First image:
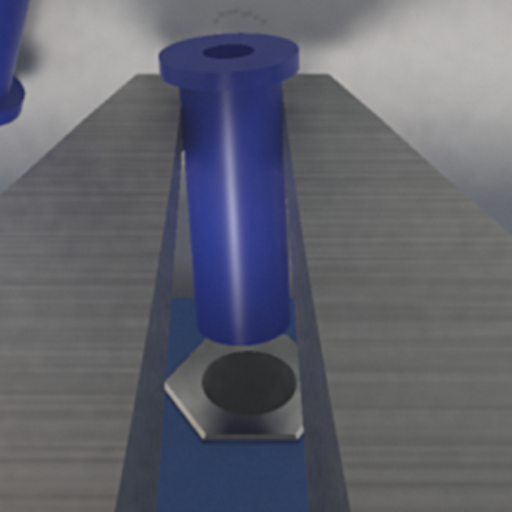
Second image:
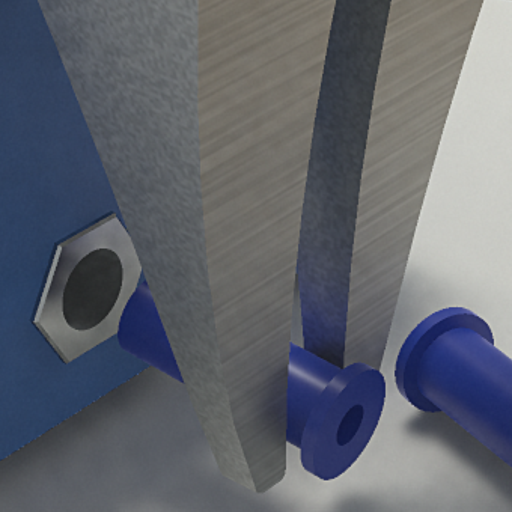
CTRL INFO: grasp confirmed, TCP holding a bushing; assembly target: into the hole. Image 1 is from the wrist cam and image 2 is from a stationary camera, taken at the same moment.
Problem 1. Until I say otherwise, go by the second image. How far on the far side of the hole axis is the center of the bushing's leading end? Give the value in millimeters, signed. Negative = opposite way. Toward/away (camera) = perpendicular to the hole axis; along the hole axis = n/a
1
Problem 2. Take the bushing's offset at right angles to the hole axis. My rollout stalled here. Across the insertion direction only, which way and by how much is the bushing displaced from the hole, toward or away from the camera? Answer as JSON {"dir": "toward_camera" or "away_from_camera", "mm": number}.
{"dir": "away_from_camera", "mm": 1}
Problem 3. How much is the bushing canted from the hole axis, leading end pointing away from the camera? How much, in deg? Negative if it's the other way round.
-7
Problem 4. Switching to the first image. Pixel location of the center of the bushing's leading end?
(243, 320)
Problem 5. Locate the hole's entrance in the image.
(249, 381)
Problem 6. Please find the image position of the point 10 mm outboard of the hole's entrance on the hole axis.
(249, 315)
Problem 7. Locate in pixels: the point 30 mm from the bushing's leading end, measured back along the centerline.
(230, 79)
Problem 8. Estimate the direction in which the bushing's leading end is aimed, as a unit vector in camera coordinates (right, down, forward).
[0.05, 0.94, 0.34]
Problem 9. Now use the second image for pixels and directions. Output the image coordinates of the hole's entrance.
(92, 289)
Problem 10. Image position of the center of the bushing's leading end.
(145, 313)
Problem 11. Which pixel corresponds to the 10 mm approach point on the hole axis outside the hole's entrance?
(147, 315)
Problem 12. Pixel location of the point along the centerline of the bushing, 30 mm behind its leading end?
(329, 413)
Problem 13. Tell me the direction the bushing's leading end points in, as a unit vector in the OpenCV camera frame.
[-0.75, -0.37, 0.55]
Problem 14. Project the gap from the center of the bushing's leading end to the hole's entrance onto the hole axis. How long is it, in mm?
9 mm
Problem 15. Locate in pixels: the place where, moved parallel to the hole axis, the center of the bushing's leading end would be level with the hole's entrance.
(96, 290)
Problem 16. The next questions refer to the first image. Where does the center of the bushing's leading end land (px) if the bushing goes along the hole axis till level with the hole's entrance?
(243, 378)
